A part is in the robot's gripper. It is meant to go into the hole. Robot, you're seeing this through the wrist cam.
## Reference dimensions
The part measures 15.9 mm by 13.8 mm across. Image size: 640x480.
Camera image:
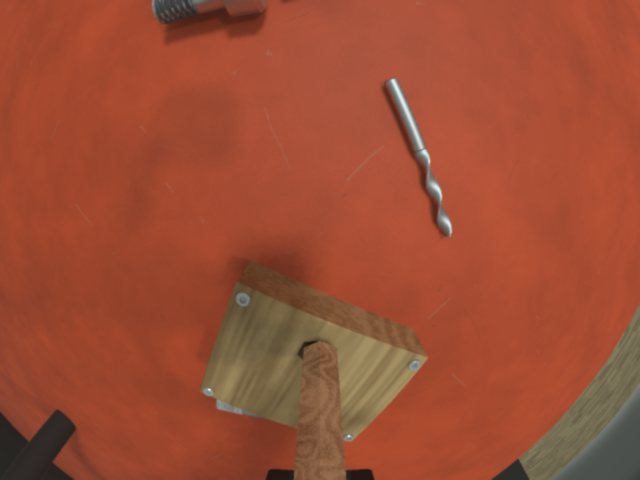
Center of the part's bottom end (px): (320, 354)
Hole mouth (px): (314, 353)
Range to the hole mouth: 12.8 cm
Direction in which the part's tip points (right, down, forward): [0.00, -0.30, 0.95]
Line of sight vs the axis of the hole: 39.0°
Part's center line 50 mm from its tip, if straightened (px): (319, 456)
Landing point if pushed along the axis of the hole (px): (320, 345)
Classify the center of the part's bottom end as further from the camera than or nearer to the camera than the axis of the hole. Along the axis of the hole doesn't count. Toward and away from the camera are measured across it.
Nearer
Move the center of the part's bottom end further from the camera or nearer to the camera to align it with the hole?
Further
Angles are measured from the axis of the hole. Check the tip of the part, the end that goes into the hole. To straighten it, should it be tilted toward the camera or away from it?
Away from it
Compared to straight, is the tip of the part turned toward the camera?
Yes
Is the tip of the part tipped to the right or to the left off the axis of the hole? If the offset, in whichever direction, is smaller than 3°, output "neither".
neither
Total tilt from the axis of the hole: 2.1°
